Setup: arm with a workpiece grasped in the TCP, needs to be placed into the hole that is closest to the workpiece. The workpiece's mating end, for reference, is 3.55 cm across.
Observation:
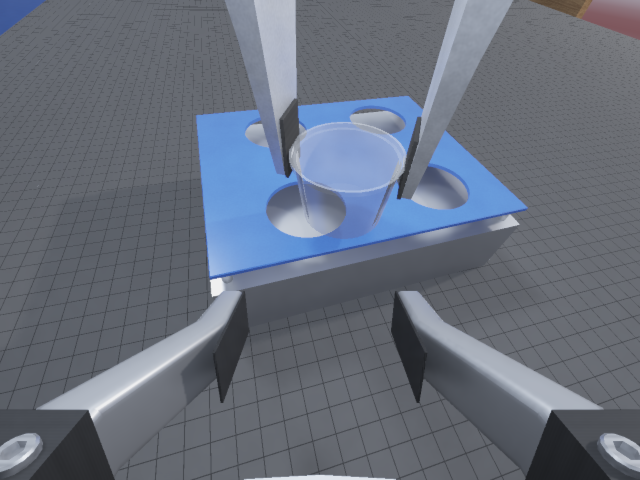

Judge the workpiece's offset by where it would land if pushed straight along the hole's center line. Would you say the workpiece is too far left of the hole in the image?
No
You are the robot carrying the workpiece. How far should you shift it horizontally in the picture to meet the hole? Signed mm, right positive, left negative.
-17.2 mm
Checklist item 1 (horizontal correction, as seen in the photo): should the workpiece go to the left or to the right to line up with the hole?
Left
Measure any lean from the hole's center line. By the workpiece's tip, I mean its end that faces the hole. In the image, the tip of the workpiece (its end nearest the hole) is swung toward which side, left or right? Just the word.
right
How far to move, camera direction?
8.5 mm away from the camera.
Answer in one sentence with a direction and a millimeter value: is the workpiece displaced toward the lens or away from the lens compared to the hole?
It is displaced 8.5 mm toward the lens.
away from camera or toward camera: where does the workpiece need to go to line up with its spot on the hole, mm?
away from camera, 8.5 mm
